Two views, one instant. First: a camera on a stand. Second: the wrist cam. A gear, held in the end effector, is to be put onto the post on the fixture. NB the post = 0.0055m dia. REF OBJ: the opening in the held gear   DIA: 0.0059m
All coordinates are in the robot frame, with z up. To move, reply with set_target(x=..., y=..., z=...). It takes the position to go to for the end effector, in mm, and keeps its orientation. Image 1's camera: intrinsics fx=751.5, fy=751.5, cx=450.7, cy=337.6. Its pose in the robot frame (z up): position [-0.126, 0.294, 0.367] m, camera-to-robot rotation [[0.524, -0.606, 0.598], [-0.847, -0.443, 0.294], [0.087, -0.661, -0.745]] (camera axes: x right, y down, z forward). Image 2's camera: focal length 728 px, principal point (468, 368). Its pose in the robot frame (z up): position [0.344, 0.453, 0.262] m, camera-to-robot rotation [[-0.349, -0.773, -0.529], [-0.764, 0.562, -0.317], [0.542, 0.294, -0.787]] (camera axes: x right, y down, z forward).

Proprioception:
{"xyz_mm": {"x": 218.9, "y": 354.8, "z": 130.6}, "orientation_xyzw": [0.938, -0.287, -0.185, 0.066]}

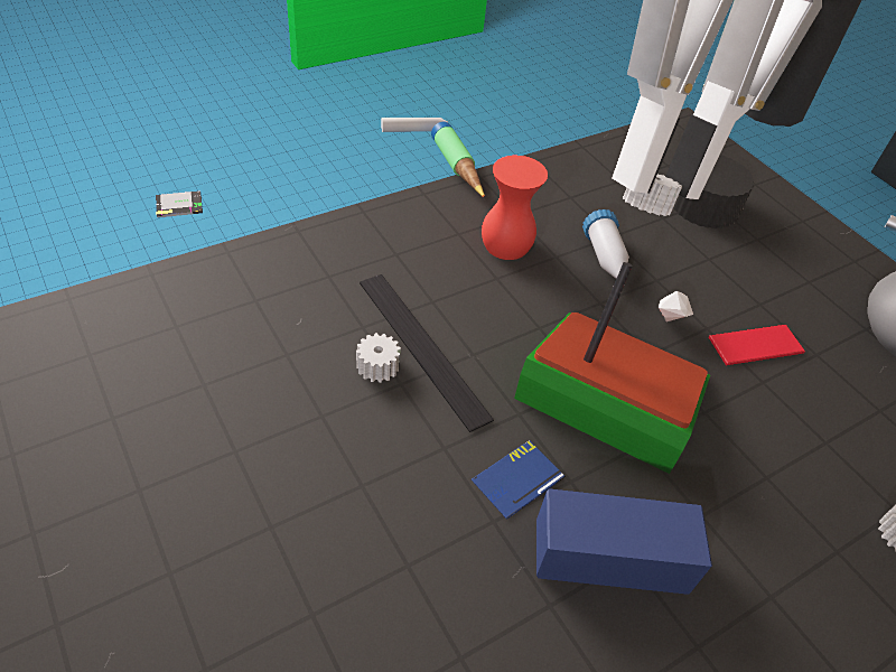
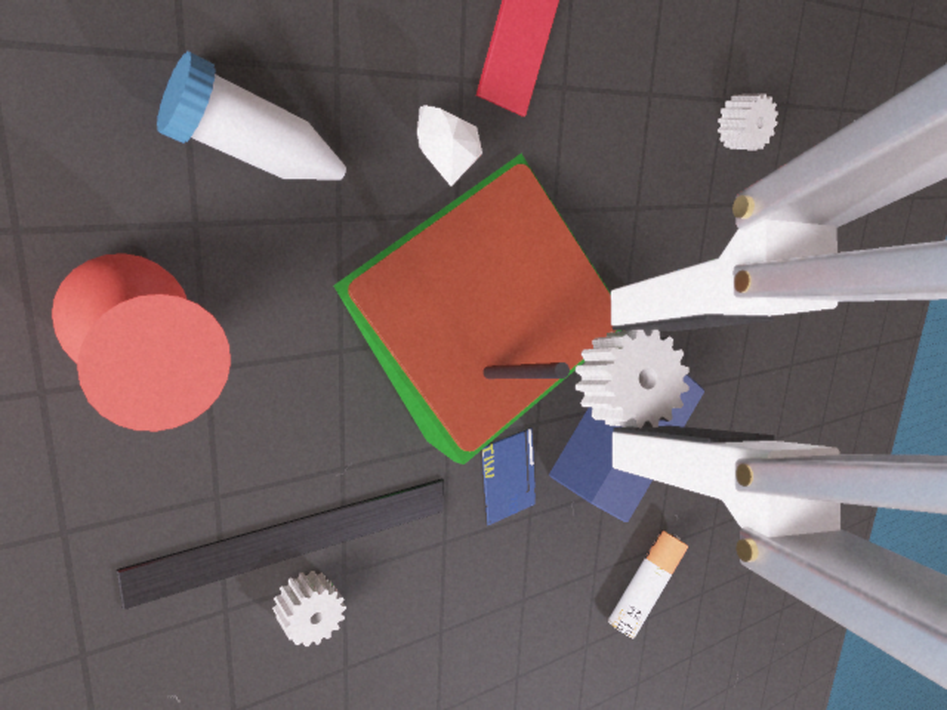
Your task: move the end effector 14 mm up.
set_target(x=218.9, y=354.8, z=144.6)
